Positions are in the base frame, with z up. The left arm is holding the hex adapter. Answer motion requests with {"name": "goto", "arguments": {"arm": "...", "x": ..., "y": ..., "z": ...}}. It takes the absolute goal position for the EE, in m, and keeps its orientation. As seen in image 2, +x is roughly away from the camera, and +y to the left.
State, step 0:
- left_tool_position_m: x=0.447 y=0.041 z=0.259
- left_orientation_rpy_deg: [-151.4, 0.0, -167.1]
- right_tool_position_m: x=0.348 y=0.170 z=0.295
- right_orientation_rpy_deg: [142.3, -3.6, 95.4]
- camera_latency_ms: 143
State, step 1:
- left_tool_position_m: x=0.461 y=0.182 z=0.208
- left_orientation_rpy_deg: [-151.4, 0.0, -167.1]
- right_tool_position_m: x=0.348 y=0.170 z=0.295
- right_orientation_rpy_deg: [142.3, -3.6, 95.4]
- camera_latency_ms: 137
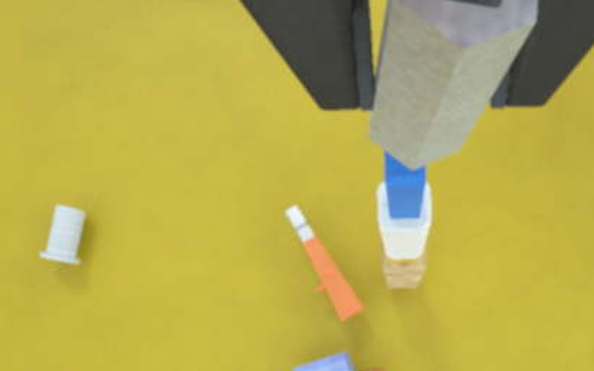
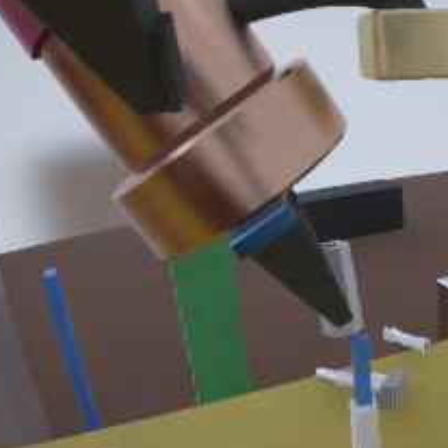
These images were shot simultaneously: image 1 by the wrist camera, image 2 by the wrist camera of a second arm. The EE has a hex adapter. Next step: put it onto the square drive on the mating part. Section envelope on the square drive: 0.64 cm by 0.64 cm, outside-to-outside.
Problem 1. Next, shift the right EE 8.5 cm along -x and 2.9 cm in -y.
{"name": "goto", "arguments": {"arm": "right", "x": 0.263, "y": 0.141, "z": 0.295}}

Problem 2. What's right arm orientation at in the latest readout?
[142.3, -3.6, 95.4]
